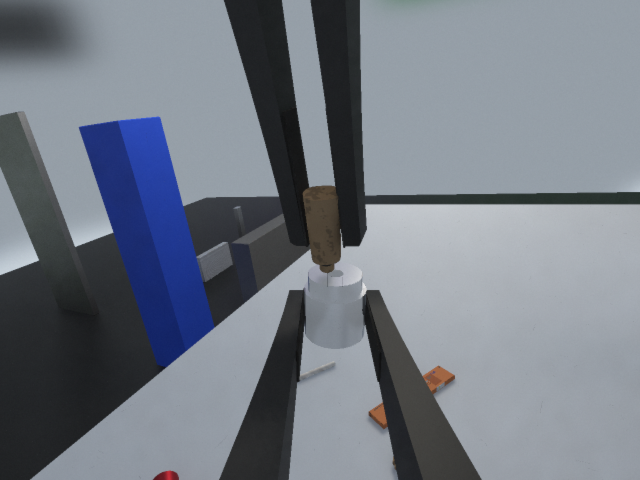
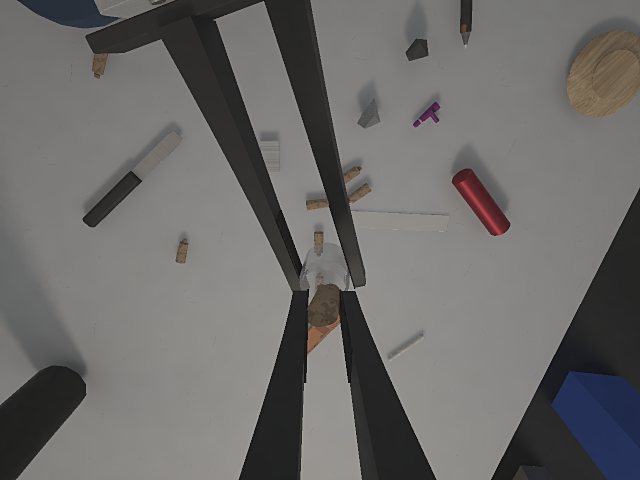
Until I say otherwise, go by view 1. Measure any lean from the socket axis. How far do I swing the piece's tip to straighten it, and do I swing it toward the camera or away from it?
16°, toward the camera
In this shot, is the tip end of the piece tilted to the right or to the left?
It's tilted to the right.
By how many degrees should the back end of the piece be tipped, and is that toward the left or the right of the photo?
3°, toward the right.
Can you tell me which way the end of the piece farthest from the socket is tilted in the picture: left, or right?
Left
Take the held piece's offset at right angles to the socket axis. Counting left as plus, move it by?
-2.9 mm
